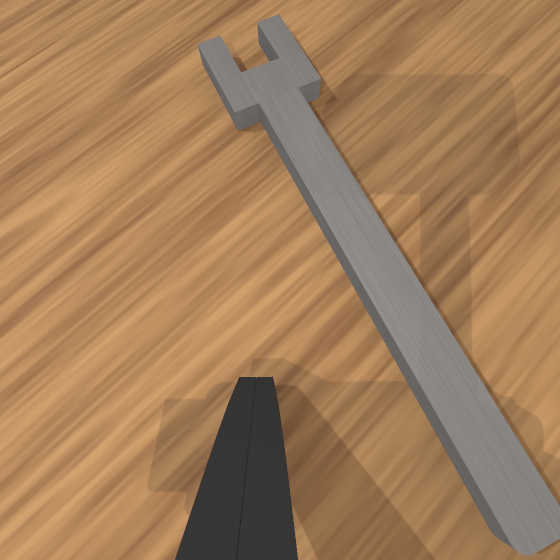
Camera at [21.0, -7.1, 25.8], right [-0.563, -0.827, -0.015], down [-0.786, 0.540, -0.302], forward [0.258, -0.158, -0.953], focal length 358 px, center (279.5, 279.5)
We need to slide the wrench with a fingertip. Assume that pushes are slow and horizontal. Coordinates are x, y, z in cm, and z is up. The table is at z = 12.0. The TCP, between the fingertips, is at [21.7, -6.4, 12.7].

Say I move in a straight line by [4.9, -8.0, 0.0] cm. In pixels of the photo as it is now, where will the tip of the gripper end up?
[351, 175]

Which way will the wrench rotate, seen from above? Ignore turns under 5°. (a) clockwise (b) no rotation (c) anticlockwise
b
